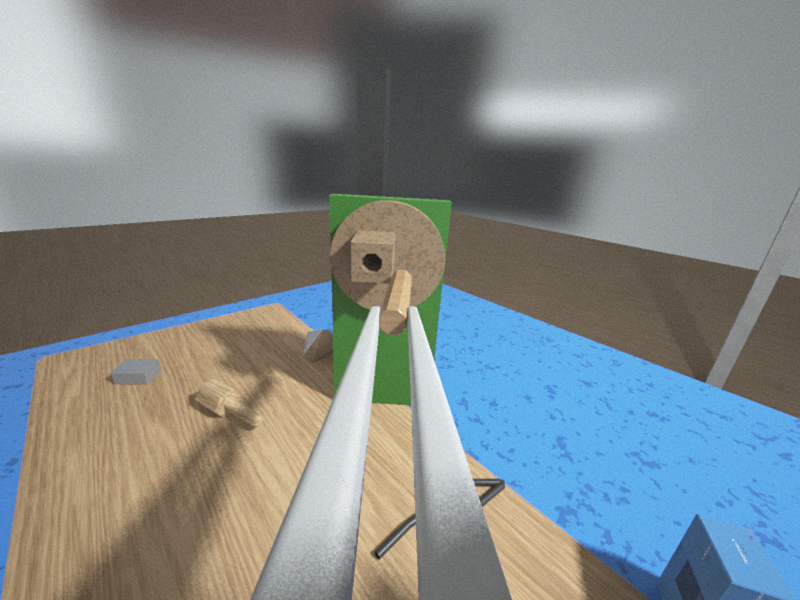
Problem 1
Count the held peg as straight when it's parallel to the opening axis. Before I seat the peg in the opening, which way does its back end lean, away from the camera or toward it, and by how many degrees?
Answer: Toward the camera, by 3 degrees.
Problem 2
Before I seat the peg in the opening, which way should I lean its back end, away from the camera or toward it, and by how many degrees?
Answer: Away from the camera, by 3 degrees.
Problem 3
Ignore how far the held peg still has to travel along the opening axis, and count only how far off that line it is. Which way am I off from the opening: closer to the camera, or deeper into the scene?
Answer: Deeper into the scene.
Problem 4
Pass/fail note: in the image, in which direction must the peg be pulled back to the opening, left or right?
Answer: Left
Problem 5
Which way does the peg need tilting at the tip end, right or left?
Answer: Left
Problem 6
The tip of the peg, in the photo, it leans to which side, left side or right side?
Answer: right
